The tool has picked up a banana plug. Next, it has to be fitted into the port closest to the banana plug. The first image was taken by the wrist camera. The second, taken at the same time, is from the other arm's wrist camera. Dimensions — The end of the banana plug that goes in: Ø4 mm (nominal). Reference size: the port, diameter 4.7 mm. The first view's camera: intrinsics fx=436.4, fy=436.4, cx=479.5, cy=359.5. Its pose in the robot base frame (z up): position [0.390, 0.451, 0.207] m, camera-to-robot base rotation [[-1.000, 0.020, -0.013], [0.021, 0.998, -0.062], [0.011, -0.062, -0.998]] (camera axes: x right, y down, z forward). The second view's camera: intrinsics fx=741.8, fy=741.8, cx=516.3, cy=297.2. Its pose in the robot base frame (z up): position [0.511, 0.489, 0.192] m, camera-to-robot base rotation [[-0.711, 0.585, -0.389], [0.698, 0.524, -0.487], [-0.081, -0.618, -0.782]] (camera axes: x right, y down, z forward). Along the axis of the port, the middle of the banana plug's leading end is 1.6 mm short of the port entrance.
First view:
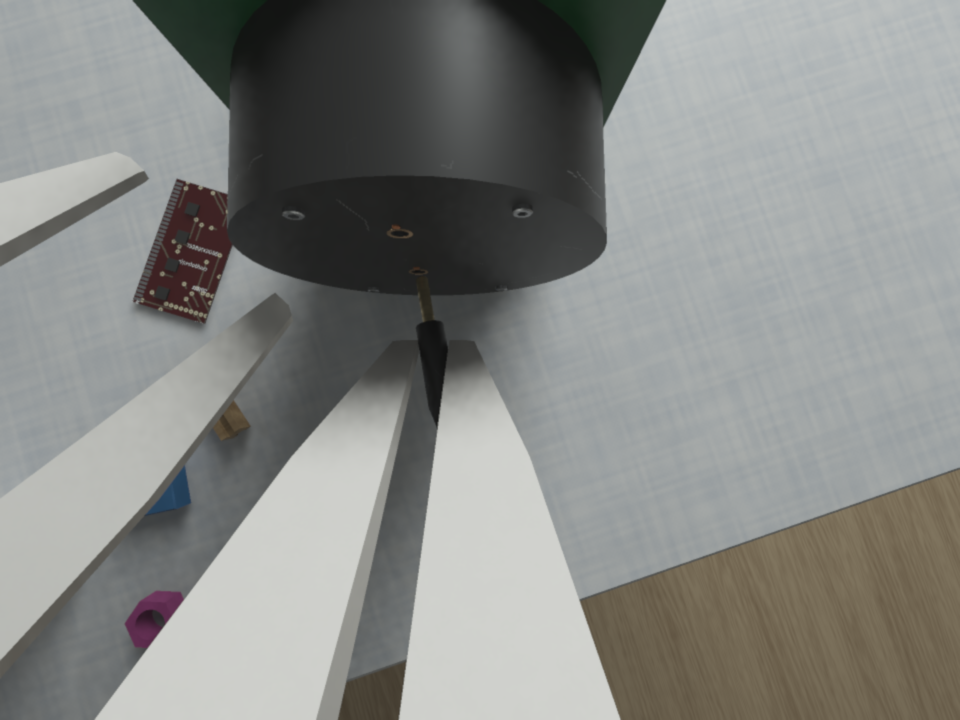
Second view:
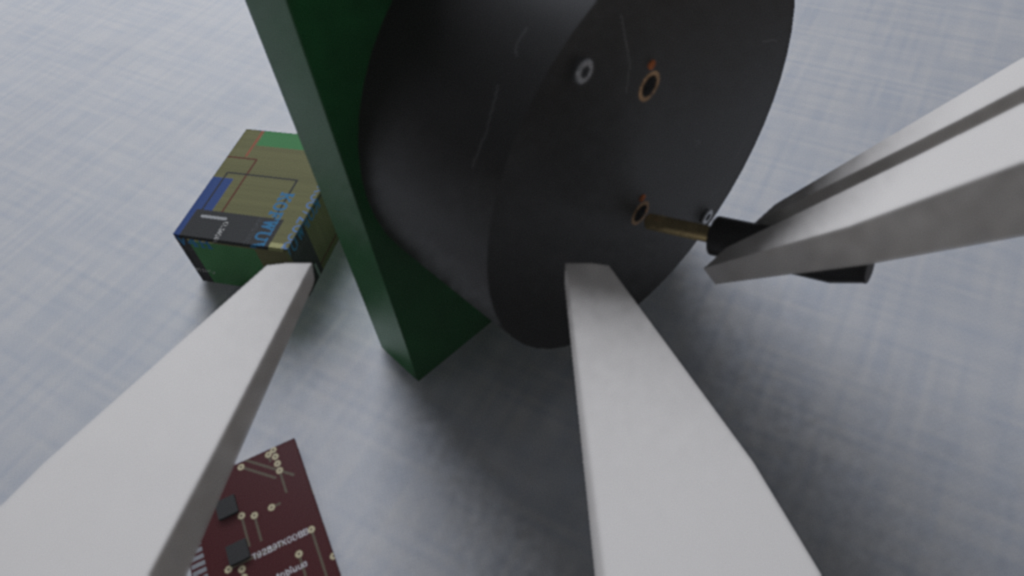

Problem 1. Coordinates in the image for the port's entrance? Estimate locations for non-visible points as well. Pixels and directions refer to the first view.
[418, 271]
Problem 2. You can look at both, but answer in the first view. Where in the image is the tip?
[421, 277]
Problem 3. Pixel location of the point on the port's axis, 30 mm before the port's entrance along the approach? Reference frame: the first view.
[419, 361]
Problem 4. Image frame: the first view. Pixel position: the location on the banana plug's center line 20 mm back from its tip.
[430, 331]
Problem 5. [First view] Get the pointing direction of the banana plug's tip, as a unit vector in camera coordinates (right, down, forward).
[-0.19, -0.93, 0.30]
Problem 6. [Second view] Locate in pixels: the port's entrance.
[640, 213]
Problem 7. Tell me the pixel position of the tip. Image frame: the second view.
[646, 220]
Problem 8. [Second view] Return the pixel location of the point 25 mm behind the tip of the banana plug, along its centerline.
[744, 241]
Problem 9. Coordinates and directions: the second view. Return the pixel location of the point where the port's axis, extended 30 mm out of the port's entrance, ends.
[745, 276]
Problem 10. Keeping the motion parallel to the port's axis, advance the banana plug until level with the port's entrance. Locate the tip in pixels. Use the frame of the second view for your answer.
[641, 217]
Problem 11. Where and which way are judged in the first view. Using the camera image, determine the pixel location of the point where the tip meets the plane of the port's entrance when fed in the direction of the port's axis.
[421, 273]
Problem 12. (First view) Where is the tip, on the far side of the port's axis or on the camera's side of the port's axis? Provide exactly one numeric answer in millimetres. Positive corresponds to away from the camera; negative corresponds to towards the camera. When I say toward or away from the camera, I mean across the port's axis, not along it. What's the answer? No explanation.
2.0
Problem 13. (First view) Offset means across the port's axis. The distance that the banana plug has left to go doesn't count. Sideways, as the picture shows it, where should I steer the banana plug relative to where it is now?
Further left
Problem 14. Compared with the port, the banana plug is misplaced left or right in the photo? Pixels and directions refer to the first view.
Right
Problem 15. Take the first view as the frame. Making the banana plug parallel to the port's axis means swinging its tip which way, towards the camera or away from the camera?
Towards
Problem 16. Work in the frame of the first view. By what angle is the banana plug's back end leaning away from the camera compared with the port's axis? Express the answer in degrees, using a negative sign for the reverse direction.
-15
